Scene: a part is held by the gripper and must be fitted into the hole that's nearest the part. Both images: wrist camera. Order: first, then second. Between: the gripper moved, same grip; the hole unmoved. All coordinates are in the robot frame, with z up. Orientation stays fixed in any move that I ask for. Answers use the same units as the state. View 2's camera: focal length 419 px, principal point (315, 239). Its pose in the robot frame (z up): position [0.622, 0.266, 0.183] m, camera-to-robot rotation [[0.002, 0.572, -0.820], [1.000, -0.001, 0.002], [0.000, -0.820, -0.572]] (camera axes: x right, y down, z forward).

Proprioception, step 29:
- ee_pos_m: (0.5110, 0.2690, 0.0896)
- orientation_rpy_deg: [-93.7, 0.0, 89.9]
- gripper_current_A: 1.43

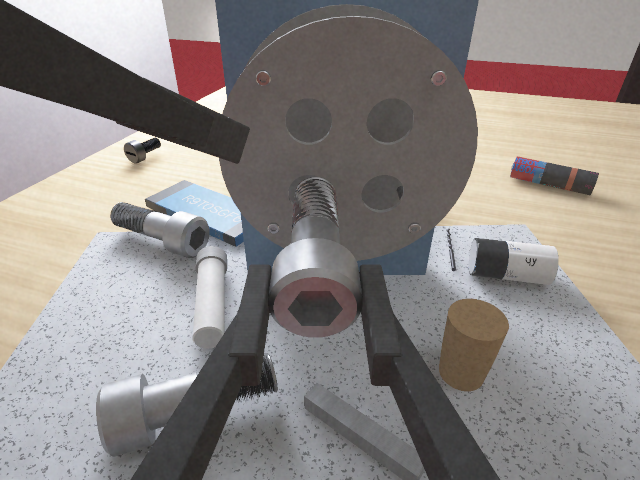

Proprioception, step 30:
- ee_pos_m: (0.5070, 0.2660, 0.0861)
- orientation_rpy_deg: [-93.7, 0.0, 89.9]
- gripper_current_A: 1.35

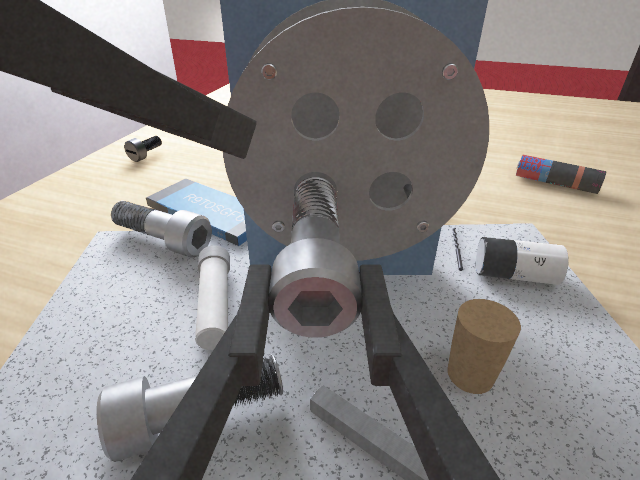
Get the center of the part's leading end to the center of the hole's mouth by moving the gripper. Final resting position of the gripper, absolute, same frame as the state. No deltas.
(0.5041, 0.2660, 0.0861)

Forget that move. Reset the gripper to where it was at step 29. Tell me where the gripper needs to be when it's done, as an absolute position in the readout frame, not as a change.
(0.5110, 0.2690, 0.0896)
